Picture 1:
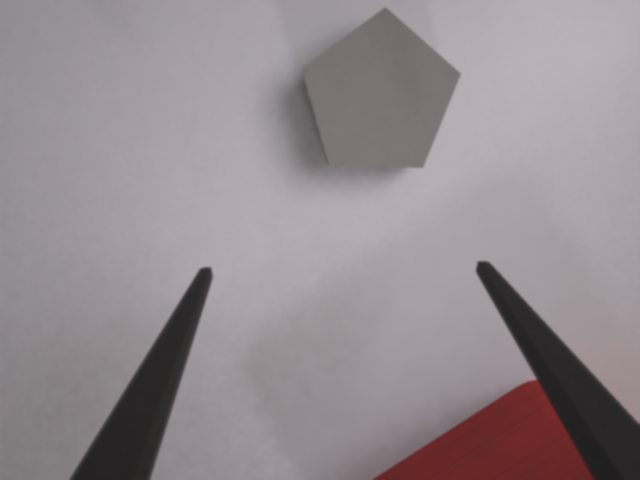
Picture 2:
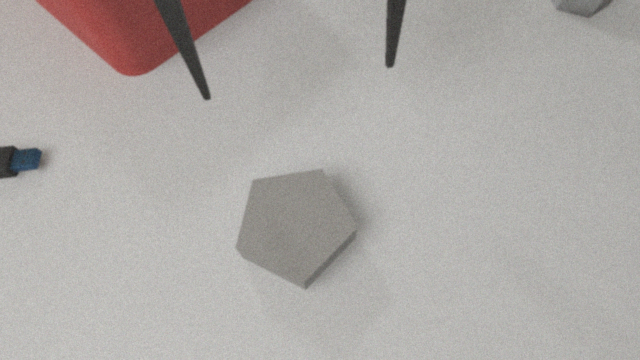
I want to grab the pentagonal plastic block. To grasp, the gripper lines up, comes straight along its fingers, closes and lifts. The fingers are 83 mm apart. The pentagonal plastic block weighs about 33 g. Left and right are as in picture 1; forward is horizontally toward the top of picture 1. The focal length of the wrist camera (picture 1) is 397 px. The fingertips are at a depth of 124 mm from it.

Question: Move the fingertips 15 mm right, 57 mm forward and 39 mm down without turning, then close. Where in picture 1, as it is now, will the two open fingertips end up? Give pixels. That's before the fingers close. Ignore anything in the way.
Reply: (268, 95) and (486, 92)

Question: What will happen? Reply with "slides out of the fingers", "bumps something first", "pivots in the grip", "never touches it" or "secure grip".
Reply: secure grip
